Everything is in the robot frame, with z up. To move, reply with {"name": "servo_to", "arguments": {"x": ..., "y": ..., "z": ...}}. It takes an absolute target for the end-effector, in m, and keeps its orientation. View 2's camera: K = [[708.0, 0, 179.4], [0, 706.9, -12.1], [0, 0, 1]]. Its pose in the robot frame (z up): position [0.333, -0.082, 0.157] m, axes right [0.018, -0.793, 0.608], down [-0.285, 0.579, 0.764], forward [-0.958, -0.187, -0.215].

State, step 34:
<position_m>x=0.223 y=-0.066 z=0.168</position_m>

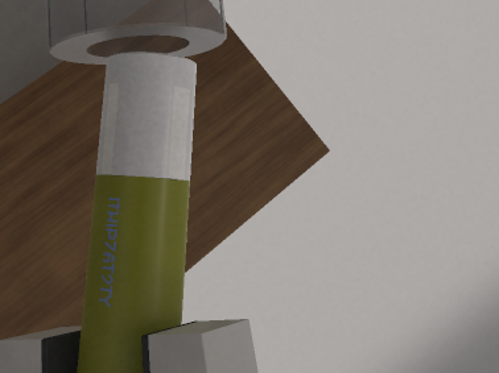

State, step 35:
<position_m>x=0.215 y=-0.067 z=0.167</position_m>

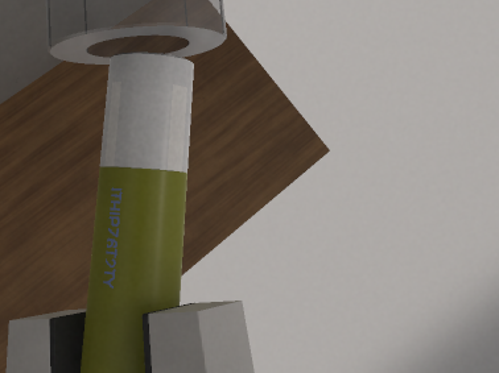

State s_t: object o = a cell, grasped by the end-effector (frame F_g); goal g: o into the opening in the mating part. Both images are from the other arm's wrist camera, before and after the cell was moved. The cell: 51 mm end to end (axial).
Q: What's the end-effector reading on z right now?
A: 0.167 m
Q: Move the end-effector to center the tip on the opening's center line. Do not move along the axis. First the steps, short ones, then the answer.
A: Now at x=0.215 y=-0.067 z=0.167
Move by x=0.003 y=0.002 z=-0.001
x: 0.215 + 0.003 = 0.218
y: -0.067 + 0.002 = -0.065
z: 0.167 - 0.001 = 0.166
So: {"name": "servo_to", "arguments": {"x": 0.218, "y": -0.065, "z": 0.166}}
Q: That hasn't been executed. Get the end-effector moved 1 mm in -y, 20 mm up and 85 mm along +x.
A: {"name": "servo_to", "arguments": {"x": 0.300, "y": -0.068, "z": 0.187}}
